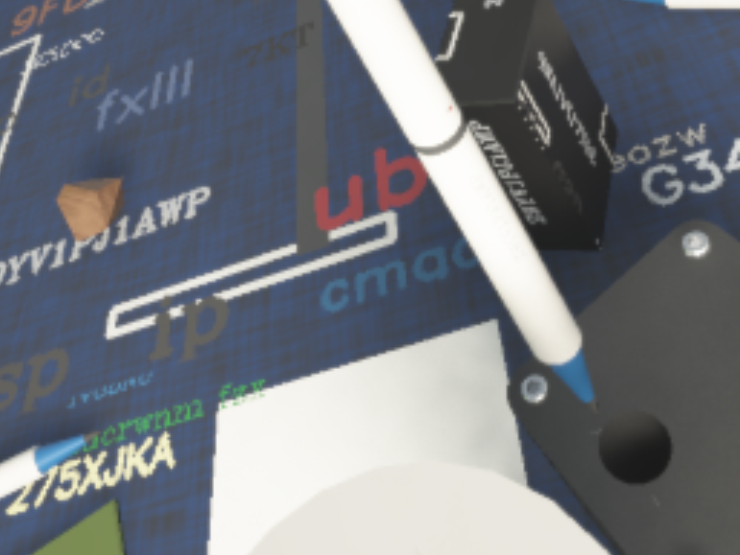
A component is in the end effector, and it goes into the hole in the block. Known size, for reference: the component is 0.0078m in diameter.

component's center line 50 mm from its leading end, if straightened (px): (474, 226)
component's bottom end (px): (596, 412)
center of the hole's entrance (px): (634, 446)
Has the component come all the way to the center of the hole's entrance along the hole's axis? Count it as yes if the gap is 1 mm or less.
no
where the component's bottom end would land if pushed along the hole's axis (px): (613, 438)
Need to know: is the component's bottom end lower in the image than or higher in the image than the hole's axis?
higher
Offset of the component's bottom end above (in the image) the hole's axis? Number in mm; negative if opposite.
2
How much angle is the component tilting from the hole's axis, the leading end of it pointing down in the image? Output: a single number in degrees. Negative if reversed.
5
